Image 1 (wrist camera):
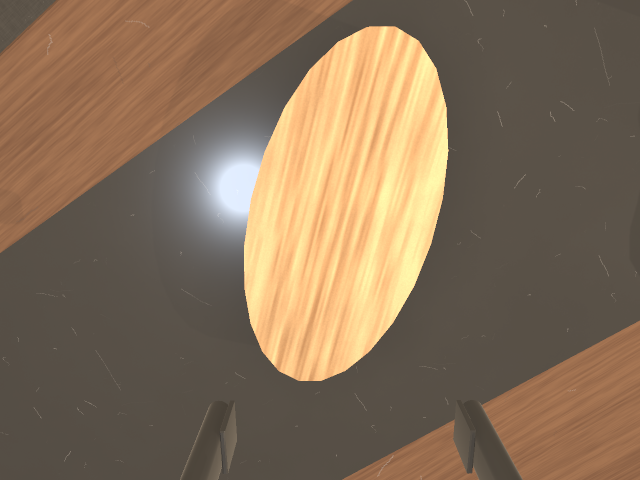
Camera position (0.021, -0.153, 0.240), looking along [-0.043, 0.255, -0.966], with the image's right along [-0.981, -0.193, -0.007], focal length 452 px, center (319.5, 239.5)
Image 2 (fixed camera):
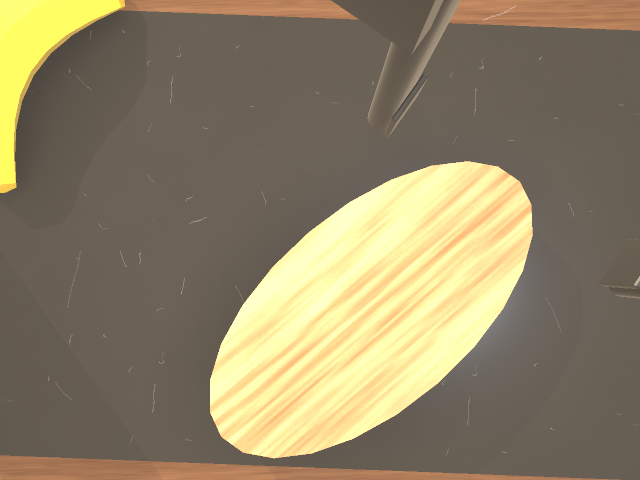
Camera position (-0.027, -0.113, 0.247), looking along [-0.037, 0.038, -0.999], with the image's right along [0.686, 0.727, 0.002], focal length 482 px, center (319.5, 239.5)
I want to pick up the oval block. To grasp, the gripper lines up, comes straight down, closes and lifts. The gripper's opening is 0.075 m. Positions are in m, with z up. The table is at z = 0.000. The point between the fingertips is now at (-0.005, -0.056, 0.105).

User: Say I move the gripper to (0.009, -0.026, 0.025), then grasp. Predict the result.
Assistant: It slips out as the fingers close.
